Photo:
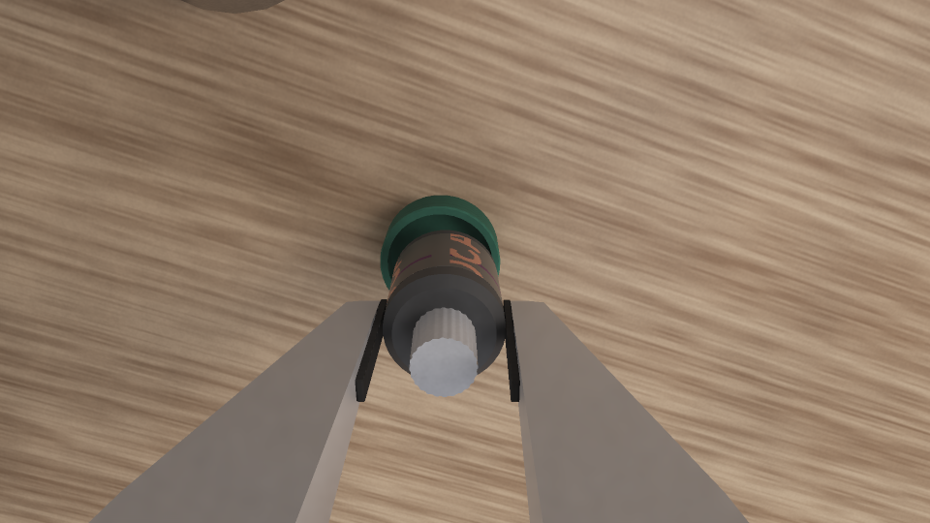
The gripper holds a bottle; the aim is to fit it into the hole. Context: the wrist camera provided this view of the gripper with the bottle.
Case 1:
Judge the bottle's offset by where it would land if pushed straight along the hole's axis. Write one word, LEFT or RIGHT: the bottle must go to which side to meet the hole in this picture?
LEFT
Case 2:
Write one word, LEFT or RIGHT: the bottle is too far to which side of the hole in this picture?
RIGHT
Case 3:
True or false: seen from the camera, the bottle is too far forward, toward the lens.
False
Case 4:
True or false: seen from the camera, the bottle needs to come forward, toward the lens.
True
